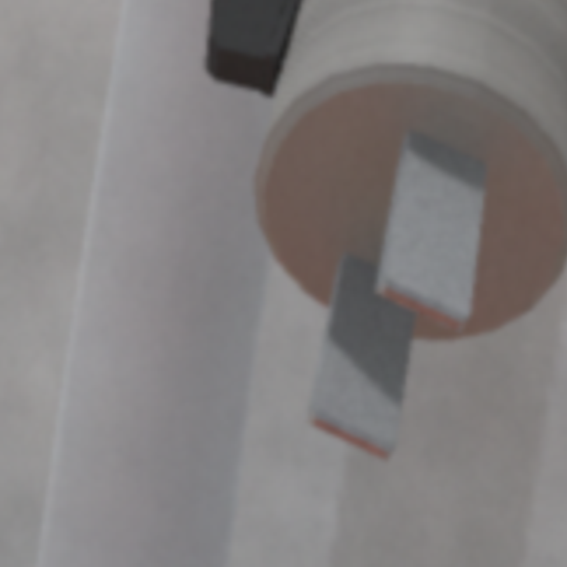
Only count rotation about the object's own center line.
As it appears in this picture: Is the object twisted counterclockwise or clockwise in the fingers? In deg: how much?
15.3° clockwise

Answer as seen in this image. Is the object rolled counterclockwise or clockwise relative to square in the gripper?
clockwise

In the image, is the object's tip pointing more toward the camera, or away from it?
toward

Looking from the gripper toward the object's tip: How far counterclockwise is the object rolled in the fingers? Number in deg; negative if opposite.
15.3
